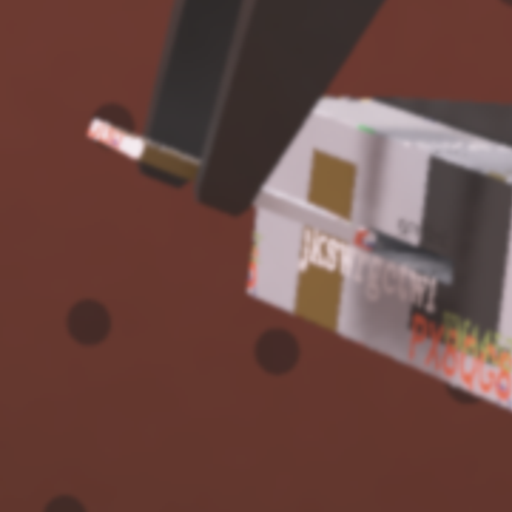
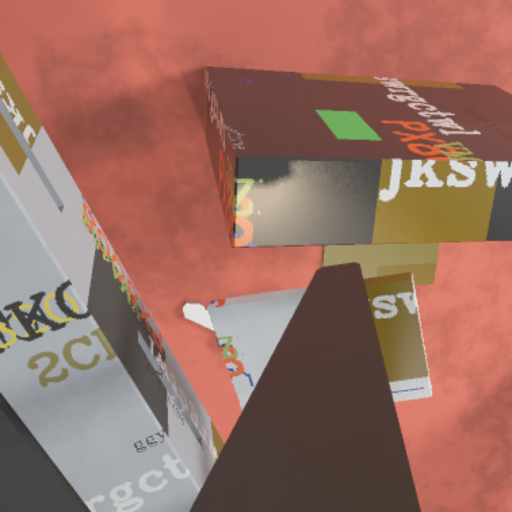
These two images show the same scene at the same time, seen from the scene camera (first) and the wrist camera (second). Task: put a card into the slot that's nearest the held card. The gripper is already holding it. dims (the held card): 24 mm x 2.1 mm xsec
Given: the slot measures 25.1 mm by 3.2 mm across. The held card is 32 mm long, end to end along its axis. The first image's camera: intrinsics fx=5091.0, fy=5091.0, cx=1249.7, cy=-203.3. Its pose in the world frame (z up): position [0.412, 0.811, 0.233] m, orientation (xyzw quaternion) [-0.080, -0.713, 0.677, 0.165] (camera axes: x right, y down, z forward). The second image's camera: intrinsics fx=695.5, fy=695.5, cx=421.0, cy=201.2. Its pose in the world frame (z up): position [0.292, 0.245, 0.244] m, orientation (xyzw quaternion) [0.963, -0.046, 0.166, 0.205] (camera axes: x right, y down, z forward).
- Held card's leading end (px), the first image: (346, 229)
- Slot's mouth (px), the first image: (410, 255)
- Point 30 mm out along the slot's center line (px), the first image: (189, 246)
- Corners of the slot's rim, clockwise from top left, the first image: (370, 227), (453, 260), (450, 285), (367, 251)
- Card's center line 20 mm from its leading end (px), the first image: (203, 173)
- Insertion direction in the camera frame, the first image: [0.82, 0.09, 0.57]
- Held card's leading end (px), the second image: (228, 364)
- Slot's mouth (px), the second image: (171, 392)
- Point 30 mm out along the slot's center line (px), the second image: (339, 317)
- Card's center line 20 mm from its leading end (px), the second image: (349, 347)
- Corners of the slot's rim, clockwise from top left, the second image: (138, 330), (201, 437), (202, 449), (137, 341)
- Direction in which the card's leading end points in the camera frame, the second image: [-0.99, 0.14, 0.02]
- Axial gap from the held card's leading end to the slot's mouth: 10.6 mm
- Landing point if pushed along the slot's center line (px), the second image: (164, 392)
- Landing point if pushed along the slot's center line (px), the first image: (422, 233)
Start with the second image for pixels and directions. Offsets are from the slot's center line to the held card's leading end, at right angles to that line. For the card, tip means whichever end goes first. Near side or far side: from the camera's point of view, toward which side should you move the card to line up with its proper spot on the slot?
Far side
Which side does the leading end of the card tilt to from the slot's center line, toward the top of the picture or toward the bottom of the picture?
Up
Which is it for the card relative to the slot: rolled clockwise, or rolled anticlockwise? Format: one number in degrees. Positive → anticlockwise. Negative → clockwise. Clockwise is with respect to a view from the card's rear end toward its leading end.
0
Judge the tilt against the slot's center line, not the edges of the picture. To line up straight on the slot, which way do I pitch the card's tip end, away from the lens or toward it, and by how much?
Toward the lens, 10°
